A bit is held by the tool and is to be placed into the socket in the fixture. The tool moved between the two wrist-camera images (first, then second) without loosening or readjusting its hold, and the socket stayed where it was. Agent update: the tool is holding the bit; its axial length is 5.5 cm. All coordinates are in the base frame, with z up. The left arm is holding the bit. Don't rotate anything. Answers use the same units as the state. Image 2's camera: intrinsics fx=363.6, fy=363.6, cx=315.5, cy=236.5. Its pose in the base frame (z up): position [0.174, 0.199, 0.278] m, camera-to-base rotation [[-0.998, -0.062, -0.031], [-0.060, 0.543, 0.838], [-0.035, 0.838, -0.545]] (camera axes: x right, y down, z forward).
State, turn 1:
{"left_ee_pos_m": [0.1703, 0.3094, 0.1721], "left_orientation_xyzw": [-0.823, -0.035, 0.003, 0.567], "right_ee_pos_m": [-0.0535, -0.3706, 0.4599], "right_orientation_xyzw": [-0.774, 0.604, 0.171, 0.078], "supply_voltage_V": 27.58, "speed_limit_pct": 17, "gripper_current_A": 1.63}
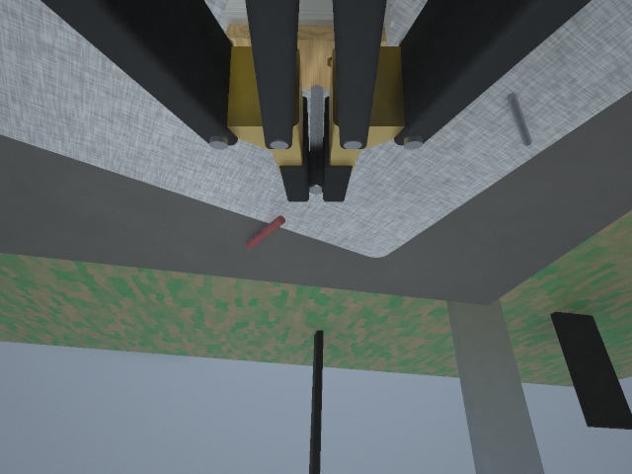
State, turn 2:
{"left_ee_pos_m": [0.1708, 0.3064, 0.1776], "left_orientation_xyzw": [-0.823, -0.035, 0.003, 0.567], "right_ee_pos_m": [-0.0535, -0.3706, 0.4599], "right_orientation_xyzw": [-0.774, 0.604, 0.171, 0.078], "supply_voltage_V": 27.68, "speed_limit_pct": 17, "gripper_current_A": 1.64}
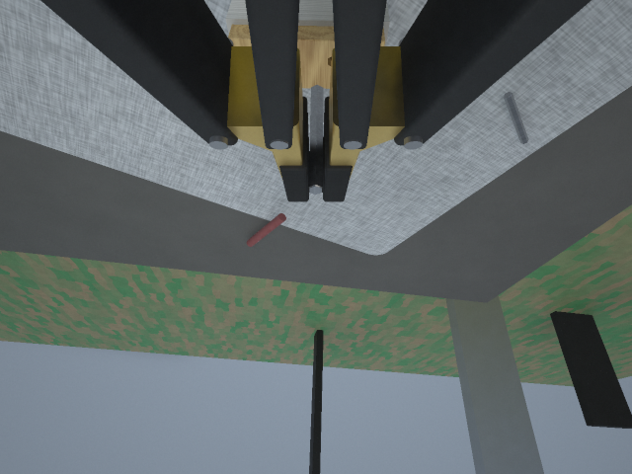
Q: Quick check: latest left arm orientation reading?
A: [-0.823, -0.035, 0.003, 0.567]
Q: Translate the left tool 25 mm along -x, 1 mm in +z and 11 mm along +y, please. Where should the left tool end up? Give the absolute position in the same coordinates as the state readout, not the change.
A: [0.1458, 0.3174, 0.1786]
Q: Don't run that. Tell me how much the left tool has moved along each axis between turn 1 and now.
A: [0.0005, -0.0030, 0.0055]
